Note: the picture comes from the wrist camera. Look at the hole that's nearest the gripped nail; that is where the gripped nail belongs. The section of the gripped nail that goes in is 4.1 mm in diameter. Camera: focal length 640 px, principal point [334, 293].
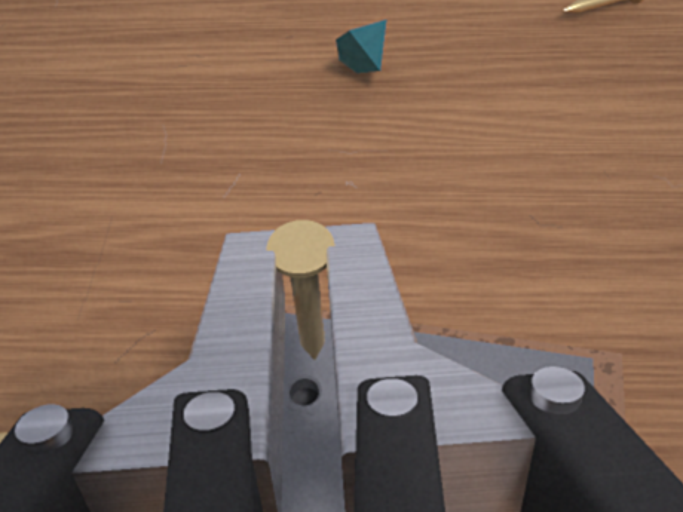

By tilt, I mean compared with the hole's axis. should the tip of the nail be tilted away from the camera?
yes

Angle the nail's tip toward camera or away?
away

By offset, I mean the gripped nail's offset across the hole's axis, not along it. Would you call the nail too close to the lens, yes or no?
Yes

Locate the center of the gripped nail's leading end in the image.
[314, 358]

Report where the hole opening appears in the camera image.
[304, 390]

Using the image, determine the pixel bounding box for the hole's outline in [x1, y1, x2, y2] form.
[289, 377, 319, 404]

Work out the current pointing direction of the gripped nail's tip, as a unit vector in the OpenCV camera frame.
[0.04, 0.57, 0.82]

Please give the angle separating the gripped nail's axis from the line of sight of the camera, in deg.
29

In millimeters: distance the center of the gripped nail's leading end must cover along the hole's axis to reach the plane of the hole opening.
22 mm

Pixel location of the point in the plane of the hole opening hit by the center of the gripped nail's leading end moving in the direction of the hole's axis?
[321, 409]
